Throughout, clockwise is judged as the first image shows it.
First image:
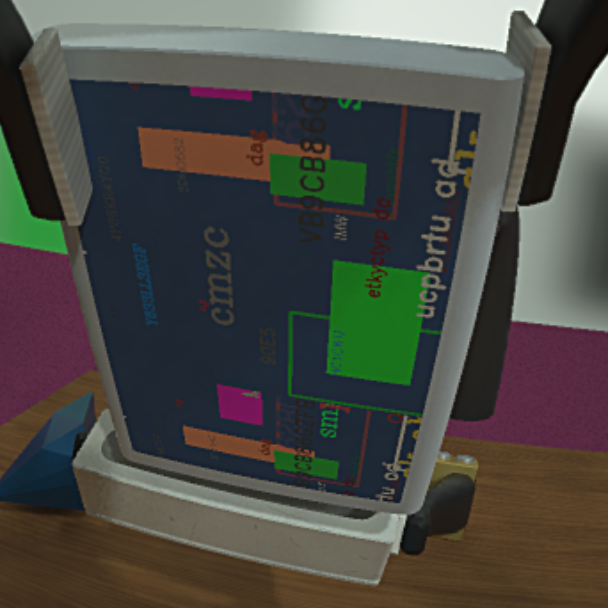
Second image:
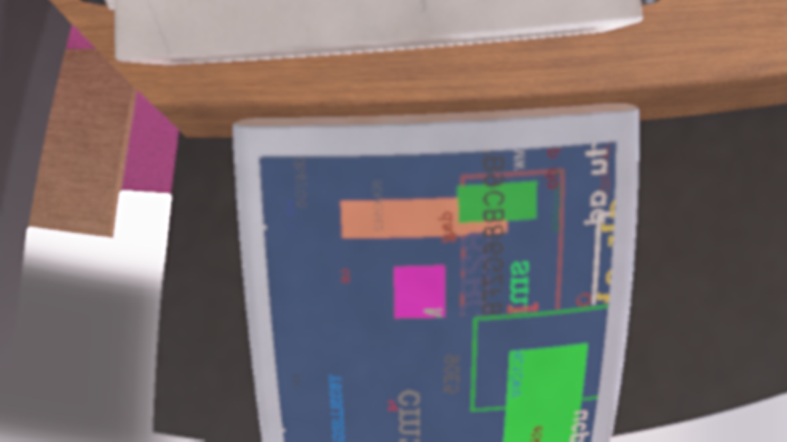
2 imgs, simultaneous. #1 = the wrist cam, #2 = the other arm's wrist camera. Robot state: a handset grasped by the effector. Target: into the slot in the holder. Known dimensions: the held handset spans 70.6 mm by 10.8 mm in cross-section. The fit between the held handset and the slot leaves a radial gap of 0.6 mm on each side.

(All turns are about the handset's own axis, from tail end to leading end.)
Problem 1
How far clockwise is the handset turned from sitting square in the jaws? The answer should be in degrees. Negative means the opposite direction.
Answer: +13

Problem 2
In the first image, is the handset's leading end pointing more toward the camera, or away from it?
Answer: away
